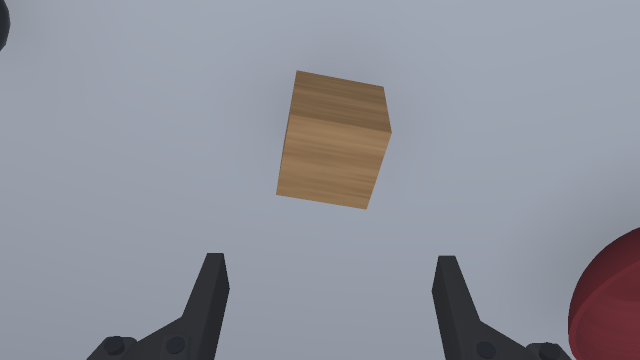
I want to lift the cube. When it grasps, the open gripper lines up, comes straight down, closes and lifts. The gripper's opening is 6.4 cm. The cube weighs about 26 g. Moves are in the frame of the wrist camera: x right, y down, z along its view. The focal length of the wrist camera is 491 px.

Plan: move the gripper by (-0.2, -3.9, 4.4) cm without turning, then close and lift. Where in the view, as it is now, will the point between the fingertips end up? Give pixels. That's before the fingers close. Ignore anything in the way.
(323, 155)

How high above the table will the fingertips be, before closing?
1.8 cm

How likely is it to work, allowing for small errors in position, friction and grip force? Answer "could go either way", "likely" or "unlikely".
likely

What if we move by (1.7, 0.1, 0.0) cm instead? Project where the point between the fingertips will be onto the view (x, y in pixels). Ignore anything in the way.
(387, 277)

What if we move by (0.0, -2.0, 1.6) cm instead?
(329, 203)

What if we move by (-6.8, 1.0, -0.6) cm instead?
(100, 310)

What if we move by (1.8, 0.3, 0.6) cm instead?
(387, 277)
